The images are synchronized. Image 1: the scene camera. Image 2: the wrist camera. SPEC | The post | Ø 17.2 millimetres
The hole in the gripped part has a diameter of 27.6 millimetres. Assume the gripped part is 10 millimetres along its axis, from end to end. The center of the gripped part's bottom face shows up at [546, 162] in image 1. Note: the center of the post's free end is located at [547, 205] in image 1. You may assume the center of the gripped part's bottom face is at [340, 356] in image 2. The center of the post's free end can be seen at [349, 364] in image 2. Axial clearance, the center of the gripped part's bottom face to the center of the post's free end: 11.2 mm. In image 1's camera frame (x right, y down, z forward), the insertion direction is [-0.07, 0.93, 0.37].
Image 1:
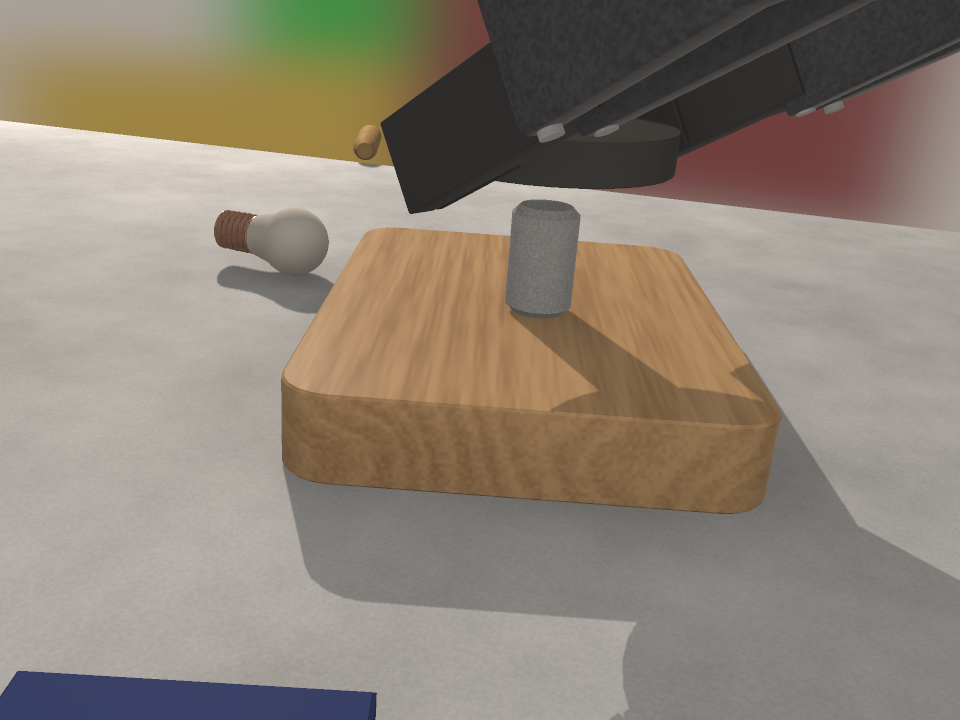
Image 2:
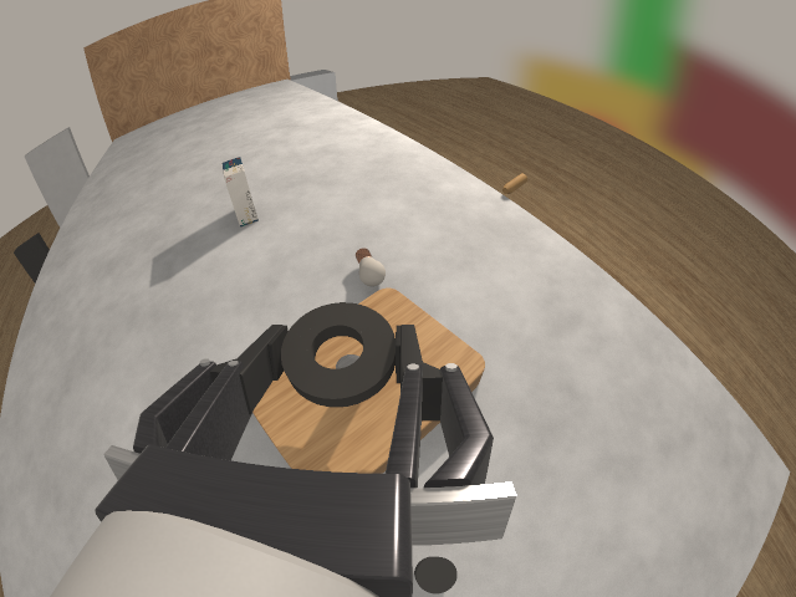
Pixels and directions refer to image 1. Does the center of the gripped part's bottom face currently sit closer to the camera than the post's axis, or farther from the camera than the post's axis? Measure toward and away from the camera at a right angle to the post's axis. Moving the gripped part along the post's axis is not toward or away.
closer

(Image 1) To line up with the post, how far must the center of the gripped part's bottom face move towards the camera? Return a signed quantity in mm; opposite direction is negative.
-3.9

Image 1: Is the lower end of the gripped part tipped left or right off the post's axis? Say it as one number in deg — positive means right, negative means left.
0

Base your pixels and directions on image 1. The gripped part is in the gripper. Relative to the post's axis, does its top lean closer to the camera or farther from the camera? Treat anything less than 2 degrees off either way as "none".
none

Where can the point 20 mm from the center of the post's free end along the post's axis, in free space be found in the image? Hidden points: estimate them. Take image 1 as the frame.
[555, 123]

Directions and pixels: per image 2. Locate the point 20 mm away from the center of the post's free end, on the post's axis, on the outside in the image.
[345, 344]

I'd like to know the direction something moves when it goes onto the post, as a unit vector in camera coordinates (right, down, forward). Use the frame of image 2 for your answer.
[0.01, 0.68, 0.74]

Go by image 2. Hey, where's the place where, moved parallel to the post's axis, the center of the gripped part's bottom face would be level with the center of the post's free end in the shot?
[342, 367]

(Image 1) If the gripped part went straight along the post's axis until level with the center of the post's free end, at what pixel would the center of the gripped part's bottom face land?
[542, 208]

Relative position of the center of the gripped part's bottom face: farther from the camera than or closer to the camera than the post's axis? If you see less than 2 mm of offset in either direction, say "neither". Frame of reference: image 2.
neither

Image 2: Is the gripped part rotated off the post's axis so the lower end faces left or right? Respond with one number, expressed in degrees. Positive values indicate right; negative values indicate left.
0
